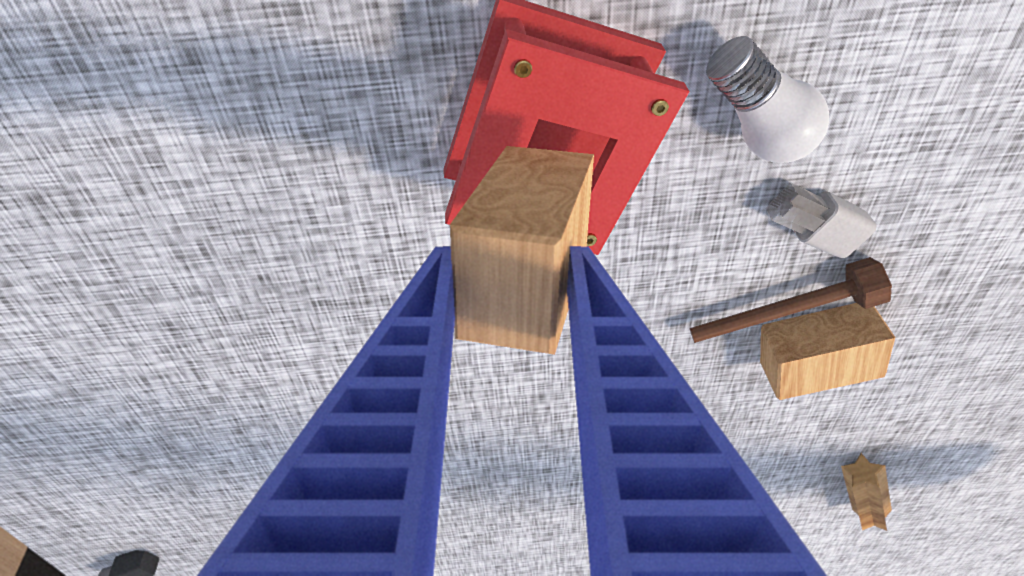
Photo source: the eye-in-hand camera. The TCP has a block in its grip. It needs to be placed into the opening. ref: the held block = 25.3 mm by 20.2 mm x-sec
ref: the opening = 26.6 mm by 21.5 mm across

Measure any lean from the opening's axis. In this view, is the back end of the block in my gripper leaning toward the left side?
Yes
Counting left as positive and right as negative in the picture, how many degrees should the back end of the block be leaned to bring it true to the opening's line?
-15°
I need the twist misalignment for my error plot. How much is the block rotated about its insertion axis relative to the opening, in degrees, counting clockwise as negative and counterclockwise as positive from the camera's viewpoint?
19°
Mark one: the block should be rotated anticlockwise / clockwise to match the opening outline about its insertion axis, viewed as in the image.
clockwise
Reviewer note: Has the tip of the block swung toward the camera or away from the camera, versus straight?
The tip has swung 17° away from the camera.
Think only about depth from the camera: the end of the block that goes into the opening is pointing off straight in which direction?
Away from the camera
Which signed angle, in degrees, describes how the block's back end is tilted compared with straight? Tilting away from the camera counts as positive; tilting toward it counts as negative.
-17°
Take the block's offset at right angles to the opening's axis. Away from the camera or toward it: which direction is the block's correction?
Away from the camera.
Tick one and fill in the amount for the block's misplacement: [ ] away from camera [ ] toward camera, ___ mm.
Toward camera, 4 mm
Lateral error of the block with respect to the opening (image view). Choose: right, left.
Left
